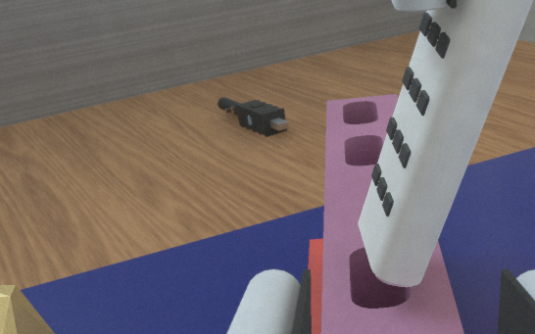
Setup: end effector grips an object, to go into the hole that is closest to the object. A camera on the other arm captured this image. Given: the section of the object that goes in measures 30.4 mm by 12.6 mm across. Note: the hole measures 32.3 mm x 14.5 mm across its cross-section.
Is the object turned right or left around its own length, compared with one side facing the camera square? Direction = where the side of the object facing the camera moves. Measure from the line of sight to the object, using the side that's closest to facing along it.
right

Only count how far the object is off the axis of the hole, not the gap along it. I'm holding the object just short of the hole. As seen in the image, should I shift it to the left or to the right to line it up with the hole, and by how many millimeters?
To the left, 2 mm

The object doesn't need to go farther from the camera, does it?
Yes, it does.

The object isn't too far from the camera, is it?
No, it isn't.

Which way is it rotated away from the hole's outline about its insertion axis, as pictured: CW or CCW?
CCW

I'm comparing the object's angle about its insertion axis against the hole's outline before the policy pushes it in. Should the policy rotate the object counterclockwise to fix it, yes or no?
No.

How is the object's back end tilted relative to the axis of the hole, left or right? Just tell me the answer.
right

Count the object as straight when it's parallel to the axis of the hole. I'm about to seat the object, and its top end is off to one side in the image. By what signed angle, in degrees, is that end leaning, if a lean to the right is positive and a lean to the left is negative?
20.8°

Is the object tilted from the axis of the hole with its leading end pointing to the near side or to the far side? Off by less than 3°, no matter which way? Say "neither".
neither

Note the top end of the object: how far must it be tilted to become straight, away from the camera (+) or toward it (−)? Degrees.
2.3°
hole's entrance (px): (378, 274)
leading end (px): (386, 254)
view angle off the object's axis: 62.3°
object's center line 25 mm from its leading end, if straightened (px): (380, 158)
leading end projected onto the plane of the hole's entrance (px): (388, 277)
